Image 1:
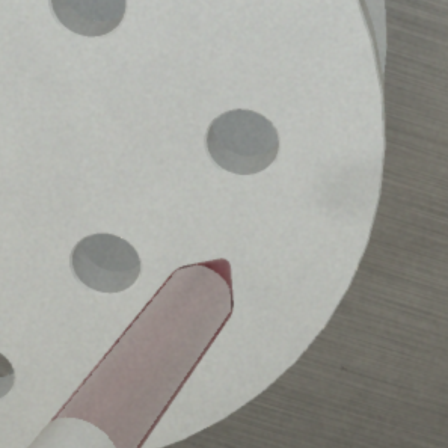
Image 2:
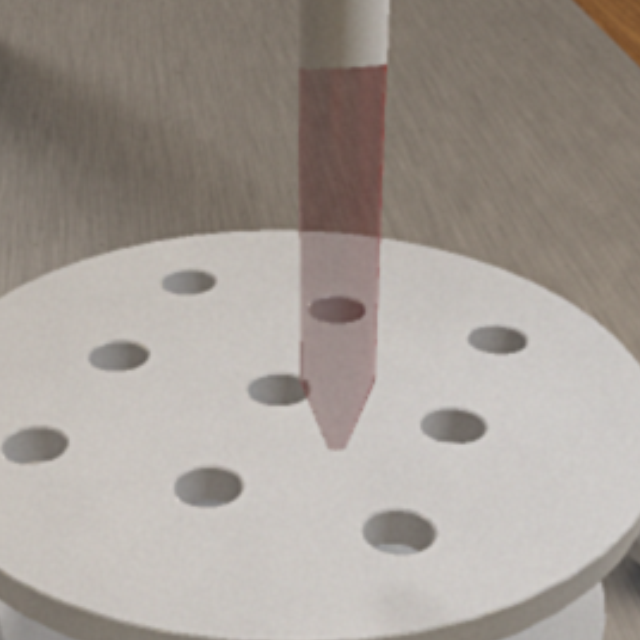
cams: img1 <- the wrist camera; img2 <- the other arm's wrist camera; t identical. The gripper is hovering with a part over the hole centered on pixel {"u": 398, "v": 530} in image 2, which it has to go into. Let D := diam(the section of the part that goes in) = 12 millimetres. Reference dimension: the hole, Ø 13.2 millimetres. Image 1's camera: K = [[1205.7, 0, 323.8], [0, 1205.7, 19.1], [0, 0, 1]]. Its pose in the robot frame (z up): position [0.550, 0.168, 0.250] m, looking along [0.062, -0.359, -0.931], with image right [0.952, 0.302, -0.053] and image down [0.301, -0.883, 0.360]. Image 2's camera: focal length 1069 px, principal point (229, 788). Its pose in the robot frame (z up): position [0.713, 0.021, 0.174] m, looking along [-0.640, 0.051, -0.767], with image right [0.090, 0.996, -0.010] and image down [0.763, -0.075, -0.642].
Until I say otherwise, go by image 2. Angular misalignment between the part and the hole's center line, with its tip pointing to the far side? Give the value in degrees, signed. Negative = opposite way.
-13
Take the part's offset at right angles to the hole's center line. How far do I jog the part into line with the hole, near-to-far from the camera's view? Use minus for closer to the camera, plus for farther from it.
+5.7 mm
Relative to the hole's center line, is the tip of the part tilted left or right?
Right
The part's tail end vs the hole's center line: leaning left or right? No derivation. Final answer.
Left
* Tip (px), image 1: (222, 266)
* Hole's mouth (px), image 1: (242, 144)
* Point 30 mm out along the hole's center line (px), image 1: (220, 230)
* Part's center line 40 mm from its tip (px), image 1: (120, 402)
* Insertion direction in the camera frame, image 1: [0.05, -0.36, 0.93]
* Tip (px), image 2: (336, 447)
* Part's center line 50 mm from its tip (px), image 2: (341, 86)
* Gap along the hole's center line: 19.5 mm
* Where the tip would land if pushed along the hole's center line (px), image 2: (329, 544)
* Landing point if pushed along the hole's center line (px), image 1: (236, 208)
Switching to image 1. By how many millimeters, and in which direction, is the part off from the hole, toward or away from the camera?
13.3 mm away from the camera
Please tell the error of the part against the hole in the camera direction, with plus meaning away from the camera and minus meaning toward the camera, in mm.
+13.3 mm
